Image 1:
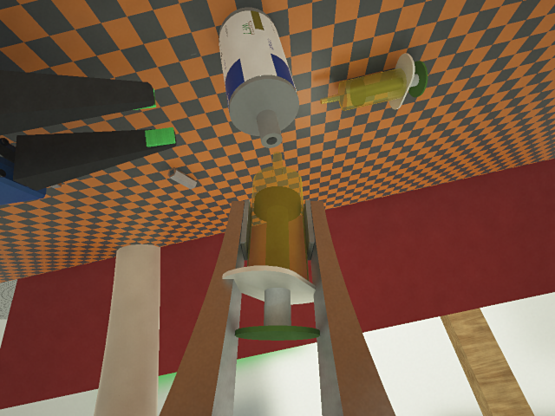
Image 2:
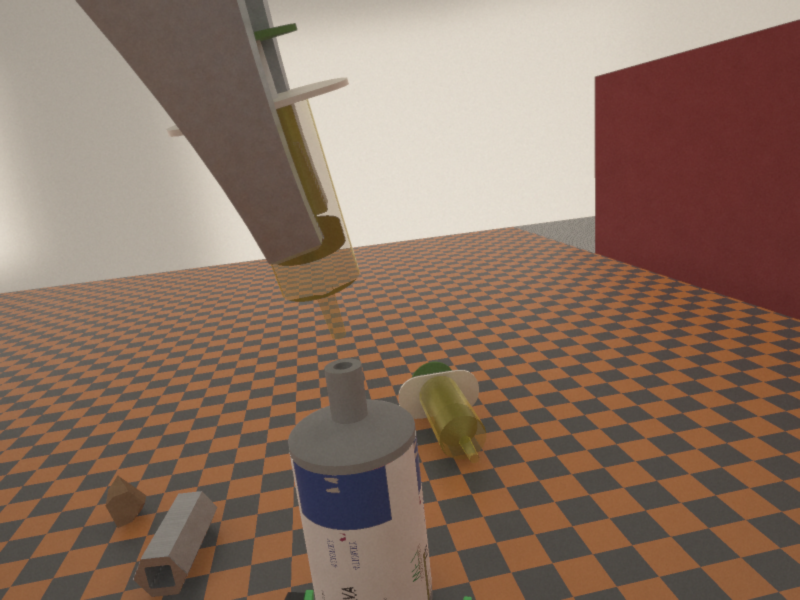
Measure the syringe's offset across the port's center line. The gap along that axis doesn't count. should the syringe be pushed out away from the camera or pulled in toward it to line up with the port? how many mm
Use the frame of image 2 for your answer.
pulled in toward the camera, 1.3 mm

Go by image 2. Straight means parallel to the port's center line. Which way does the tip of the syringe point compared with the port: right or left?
Right

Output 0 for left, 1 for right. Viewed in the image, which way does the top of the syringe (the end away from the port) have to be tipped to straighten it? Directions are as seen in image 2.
1

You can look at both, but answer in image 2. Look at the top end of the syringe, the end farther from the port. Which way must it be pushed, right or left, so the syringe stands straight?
Right

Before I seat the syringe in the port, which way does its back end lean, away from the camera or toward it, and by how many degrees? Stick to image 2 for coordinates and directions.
Toward the camera, by 10.2 degrees.
